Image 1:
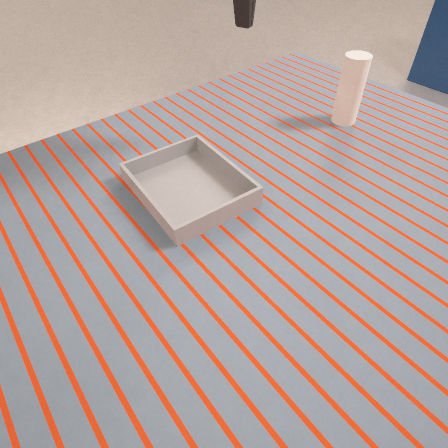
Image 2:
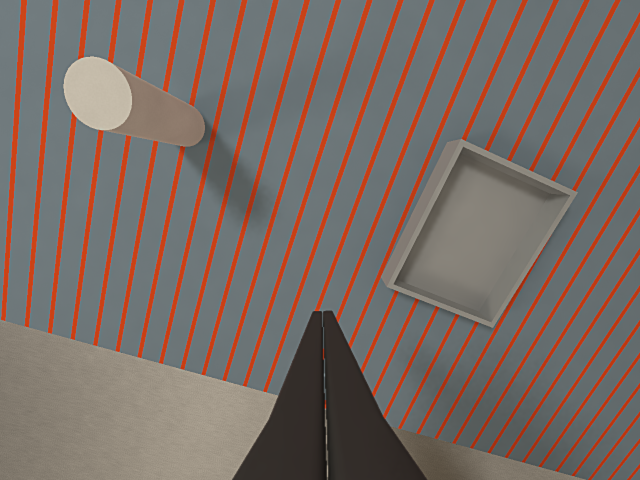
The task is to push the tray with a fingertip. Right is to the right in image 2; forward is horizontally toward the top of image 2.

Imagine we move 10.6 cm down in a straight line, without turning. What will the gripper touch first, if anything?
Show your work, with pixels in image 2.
Path of the gripper's tip: [323, 327] to [320, 252]
Height above the table: 12.6 cm to 2.0 cm
Nothing is in the way.
Answer: Nothing
